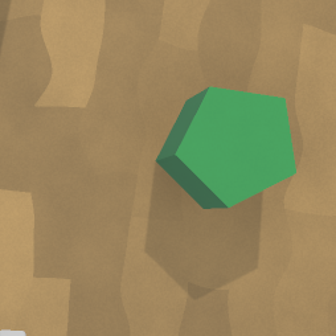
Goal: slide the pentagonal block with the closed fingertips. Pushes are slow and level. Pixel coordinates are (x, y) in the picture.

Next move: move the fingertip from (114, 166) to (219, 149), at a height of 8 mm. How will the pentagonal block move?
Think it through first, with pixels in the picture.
In the picture, it goes mostly right.
The center of mass is at (225, 148). Projected to the push's height, it's at (220, 149).
The push's line passes through the center of mass.
Pushing right, through the center of mass, slides it with almost no turn.
Answer: It slides along with almost no turn.
